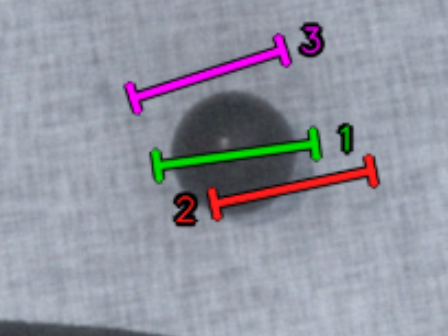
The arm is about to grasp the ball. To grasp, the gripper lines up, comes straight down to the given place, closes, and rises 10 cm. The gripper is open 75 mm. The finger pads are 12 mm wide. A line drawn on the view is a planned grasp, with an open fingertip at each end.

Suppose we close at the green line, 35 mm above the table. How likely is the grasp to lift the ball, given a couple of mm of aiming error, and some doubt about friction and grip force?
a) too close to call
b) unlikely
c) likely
c
